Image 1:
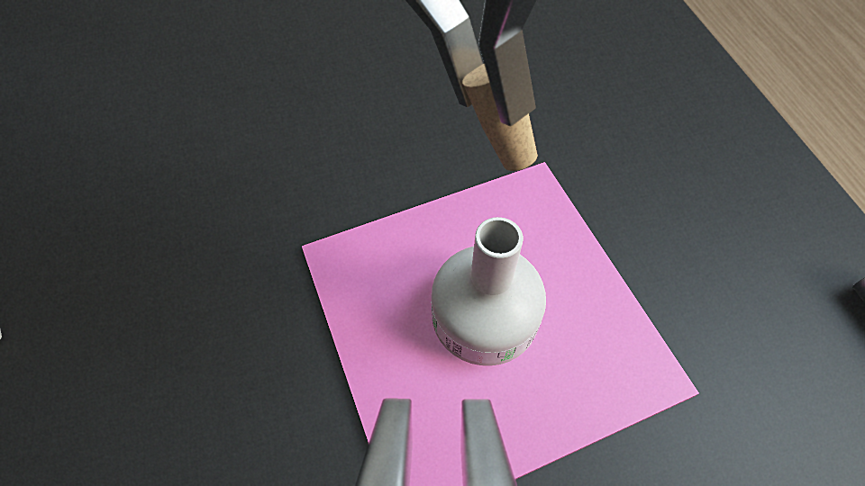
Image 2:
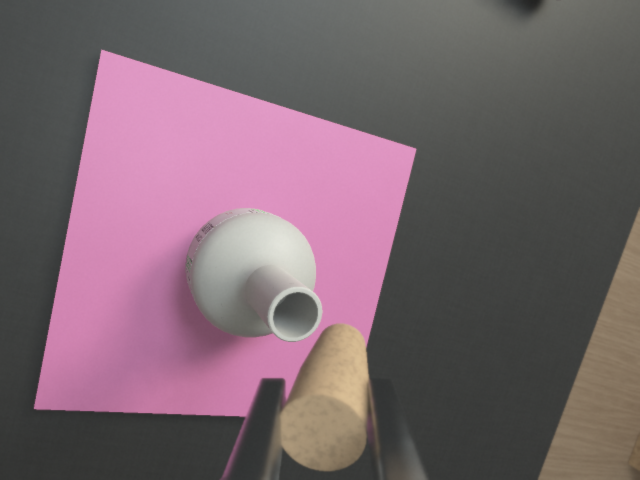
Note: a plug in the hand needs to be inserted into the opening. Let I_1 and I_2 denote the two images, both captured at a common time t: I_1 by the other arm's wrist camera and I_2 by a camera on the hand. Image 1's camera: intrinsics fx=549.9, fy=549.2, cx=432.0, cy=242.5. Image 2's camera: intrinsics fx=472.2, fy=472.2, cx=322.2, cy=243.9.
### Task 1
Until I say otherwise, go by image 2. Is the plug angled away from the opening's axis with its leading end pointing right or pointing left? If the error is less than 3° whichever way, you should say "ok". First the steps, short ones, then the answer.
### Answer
Leading end at (341, 345)
20 mm back along its center line: (328, 400)
If it were straight, that would be at (387, 386)
The difference has a component of 52.3 px left
At about 5.21 px/mm, that's 52.3 / 5.21 = 10.0 mm
Its back end leans asin(10.0 / 20) = 30° that way, so its leading end points right
So: Right
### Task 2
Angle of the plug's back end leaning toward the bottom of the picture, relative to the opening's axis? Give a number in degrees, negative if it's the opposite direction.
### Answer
6
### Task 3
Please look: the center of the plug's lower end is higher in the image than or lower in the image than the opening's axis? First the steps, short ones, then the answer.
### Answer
Leading end at (341, 345), opening at (296, 315)
Gap along the axis ≈ 36.0 mm
Pushed straight in, it lands at (290, 298)
Its miss has a component of 16.9 px toward the top of the picture
Scale that way ≈ 3.33 px/mm
Offset = 16.9 / 3.33 = 5.1 mm
So: Higher
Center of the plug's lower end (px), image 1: (520, 160)
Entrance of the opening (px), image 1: (499, 236)
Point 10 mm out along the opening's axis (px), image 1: (502, 220)
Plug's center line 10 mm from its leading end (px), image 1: (509, 131)
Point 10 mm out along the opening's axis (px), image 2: (307, 326)
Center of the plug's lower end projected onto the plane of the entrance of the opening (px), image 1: (507, 226)
